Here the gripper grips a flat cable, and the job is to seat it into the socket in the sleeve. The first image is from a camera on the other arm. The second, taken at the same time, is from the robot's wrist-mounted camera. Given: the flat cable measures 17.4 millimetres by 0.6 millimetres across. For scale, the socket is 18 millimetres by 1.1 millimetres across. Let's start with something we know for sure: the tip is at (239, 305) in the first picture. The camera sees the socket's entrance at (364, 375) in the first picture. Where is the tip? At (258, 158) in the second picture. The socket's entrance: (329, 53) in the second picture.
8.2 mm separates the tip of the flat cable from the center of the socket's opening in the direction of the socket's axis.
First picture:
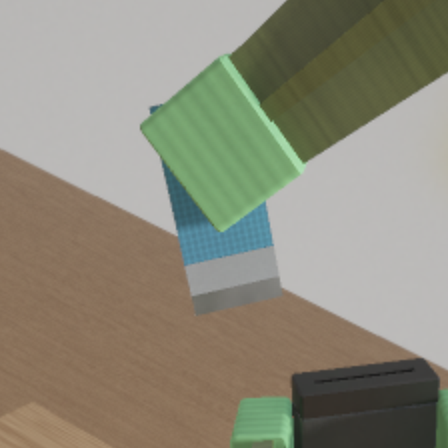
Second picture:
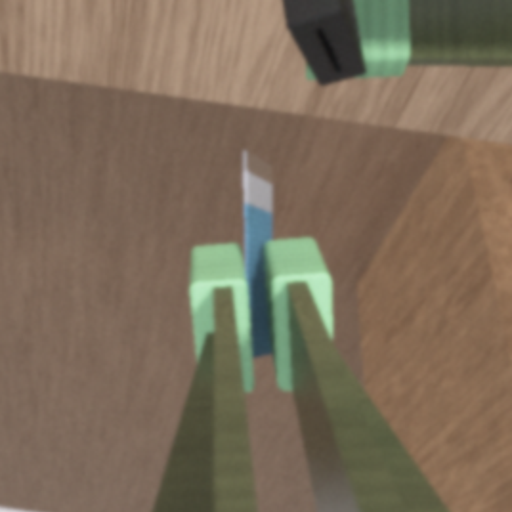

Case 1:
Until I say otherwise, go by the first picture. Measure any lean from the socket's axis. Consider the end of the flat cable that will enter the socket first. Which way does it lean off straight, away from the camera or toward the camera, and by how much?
Toward the camera, 7°
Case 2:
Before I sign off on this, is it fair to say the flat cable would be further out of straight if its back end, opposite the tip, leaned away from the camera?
Yes
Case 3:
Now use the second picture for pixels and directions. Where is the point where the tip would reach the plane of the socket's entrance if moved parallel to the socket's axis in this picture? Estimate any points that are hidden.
(253, 120)
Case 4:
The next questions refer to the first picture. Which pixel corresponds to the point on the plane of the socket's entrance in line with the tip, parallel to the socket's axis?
(241, 343)
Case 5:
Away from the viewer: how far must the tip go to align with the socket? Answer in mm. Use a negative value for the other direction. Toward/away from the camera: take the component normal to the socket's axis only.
-15
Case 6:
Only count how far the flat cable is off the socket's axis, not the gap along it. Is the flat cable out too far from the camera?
Yes
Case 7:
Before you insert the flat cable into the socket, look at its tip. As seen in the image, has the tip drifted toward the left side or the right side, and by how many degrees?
The right side, 8 degrees
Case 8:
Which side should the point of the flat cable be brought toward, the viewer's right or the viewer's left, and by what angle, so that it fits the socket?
The viewer's left, 8°
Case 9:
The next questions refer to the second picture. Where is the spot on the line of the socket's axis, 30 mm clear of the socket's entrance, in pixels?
(359, 224)
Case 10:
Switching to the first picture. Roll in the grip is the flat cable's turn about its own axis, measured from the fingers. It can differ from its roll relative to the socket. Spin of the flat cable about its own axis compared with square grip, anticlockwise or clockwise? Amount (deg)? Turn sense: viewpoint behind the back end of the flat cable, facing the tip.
anticlockwise, 19°
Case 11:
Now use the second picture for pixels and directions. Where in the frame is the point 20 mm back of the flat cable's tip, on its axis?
(259, 259)
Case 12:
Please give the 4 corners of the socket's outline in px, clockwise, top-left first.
(315, 30), (322, 28), (342, 72), (336, 74)
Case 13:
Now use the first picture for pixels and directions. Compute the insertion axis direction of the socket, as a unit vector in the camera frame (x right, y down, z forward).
[0.07, 0.88, 0.48]
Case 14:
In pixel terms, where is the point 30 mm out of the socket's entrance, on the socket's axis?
(367, 211)
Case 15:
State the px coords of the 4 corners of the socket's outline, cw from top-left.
(314, 379), (411, 367), (413, 370), (316, 382)
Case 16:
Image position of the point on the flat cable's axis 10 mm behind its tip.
(229, 255)
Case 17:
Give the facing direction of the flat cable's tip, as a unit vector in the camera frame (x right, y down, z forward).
[0.20, 0.92, 0.34]
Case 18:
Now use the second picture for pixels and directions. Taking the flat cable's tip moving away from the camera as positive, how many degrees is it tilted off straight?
-8°
